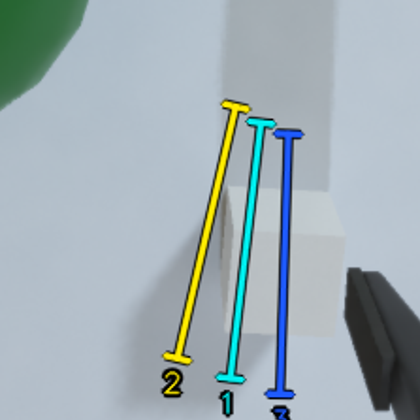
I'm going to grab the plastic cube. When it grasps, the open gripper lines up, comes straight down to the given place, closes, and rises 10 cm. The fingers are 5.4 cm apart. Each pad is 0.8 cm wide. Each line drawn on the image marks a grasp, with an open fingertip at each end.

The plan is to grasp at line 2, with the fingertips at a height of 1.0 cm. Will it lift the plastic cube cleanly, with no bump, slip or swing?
No
